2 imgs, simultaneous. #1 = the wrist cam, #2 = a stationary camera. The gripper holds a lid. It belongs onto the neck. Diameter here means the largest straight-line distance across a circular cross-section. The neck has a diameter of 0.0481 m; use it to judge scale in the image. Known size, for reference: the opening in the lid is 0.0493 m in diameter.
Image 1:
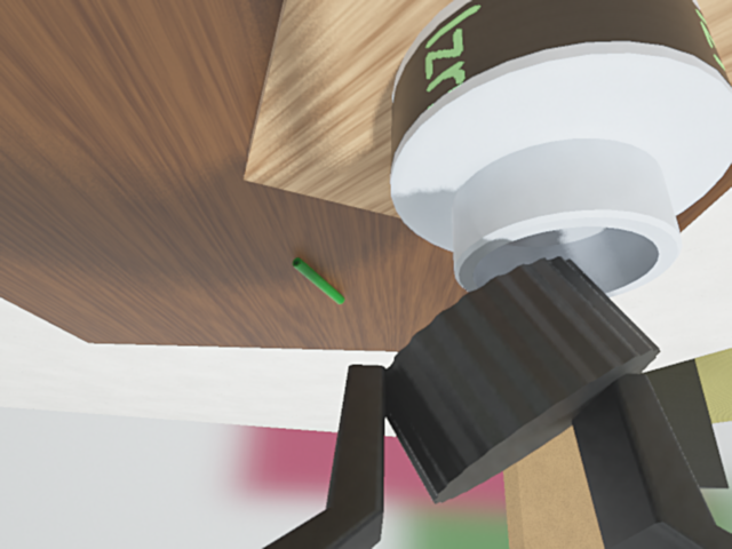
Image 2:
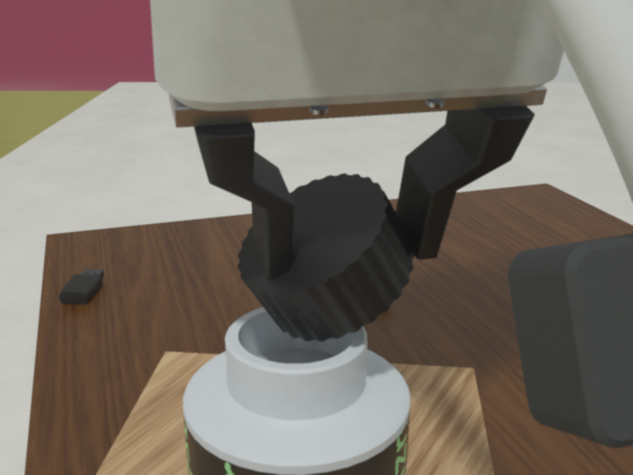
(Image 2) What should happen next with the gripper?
Swing the lid's tail end 26° right and 19° away from the camera, pivoting on its leading end. Move the lid 15 mm left and 13 mm towards the camera. Then slide it straight on.
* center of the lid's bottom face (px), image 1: [477, 340]
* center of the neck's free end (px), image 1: [560, 271]
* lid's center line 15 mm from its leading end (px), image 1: [518, 395]
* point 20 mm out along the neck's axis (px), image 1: [573, 355]
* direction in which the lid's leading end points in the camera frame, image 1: [-0.47, -0.71, 0.52]
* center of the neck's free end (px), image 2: [296, 333]
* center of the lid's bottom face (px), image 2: [340, 277]
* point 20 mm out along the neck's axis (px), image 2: [295, 279]
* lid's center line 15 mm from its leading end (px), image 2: [321, 248]
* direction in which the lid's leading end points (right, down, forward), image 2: [0.45, 0.68, 0.58]
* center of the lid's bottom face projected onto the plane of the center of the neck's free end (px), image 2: [340, 315]
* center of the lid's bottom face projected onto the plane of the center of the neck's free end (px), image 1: [473, 283]
